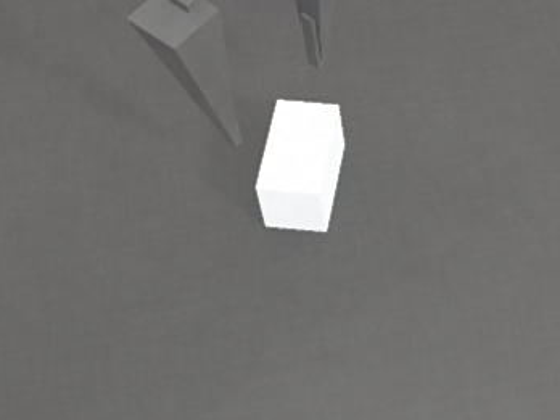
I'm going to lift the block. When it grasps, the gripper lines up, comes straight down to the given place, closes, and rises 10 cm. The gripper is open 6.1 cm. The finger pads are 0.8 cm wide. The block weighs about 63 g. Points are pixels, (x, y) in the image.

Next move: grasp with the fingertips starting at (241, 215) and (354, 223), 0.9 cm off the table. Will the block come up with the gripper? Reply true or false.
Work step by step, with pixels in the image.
Way in: clear.
The fingers overlap it by 2.7 cm from their tips.
Width at the pads: 3.2 cm
Once gripped, the pads press on it head-on.
Weight: about 63 g
Center of mass: (302, 165), 2.8 cm horizontally from the middle of where it's gripped
The pads can hold that.
Answer: true
